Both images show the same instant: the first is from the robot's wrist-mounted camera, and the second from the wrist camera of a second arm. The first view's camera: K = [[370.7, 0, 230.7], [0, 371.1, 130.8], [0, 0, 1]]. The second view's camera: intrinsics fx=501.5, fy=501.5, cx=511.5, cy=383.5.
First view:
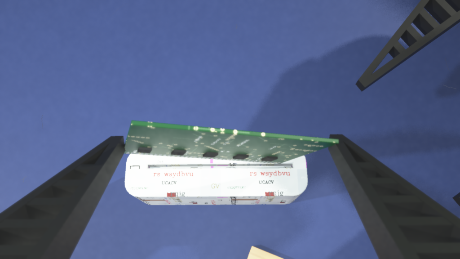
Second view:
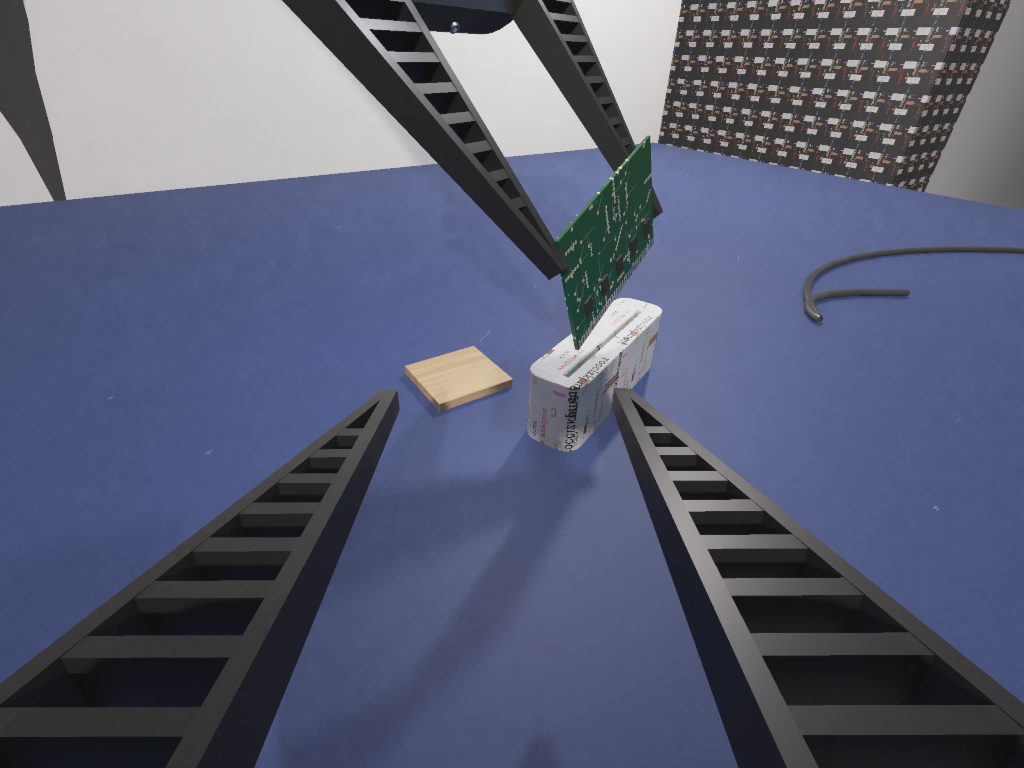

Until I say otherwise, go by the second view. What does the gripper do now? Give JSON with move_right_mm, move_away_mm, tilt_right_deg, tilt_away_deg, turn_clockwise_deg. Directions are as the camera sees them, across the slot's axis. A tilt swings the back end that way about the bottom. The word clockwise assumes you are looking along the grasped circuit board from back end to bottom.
{"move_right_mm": -1.2, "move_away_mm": -5.4, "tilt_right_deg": 11, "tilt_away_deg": 17, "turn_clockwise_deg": 0}
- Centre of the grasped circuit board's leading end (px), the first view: [206, 157]
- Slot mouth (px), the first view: [219, 165]
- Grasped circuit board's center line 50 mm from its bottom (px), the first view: [244, 133]
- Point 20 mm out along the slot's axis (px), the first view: [218, 155]
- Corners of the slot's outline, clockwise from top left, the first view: [149, 164], [290, 163], [290, 167], [149, 168]
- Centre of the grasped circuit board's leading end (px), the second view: [617, 292]
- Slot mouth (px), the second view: [607, 339]
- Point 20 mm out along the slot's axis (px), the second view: [613, 298]
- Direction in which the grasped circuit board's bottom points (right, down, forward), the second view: [0.23, 0.66, 0.71]
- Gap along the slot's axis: 20.4 mm
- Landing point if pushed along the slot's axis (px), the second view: [611, 334]
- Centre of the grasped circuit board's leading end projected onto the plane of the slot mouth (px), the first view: [209, 167]
